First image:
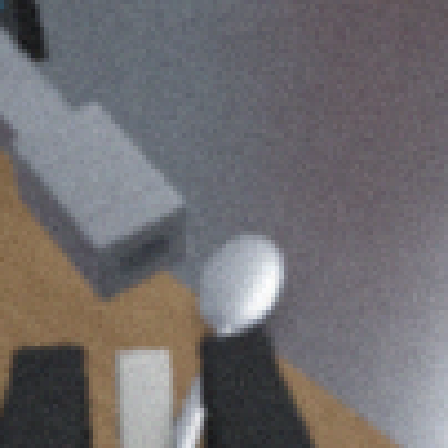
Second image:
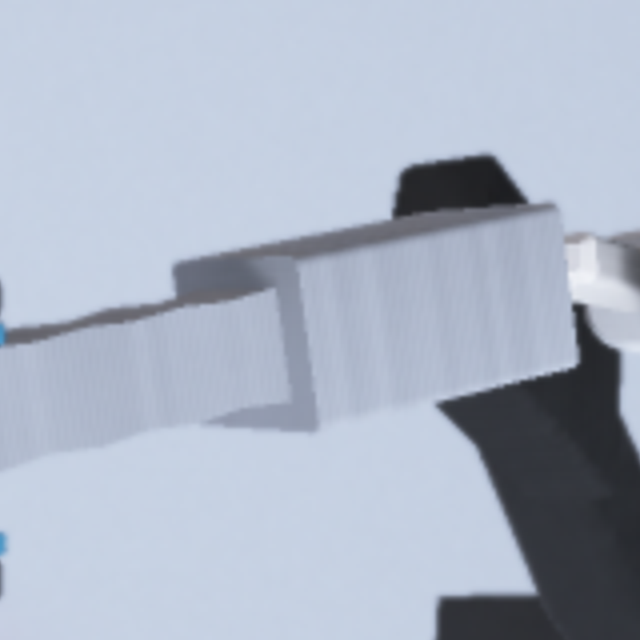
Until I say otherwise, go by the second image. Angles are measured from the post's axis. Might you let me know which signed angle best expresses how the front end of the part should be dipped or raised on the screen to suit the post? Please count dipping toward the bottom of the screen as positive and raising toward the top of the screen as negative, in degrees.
+19°

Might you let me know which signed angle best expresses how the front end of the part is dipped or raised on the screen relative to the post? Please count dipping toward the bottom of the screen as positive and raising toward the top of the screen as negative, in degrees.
-19°

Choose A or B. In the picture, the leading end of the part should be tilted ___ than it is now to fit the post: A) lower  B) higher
A

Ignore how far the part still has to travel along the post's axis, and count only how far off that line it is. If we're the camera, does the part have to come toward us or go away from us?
away from us

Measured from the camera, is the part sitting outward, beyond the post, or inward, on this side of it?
Inward

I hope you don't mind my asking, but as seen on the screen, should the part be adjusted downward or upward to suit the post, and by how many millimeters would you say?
Upward, 3 mm

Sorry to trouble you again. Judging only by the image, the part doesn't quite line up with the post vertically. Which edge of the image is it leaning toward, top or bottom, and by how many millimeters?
Bottom, 3 mm

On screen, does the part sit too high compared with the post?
No

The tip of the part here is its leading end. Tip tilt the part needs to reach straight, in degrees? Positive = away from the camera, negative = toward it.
+25°

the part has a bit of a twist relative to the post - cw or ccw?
cw
